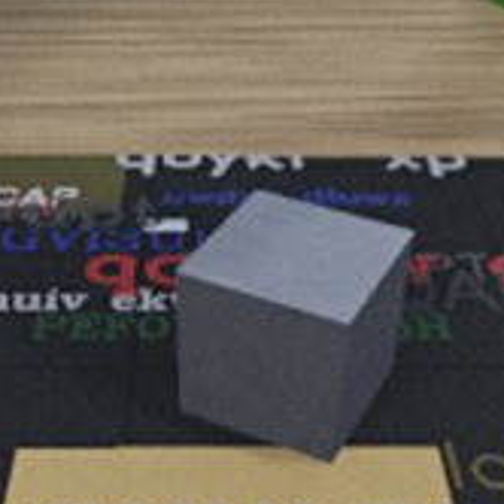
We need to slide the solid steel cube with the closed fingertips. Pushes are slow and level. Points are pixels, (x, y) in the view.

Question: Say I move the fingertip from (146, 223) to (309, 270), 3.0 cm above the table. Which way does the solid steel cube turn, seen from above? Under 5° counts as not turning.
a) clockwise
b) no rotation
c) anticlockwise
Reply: a
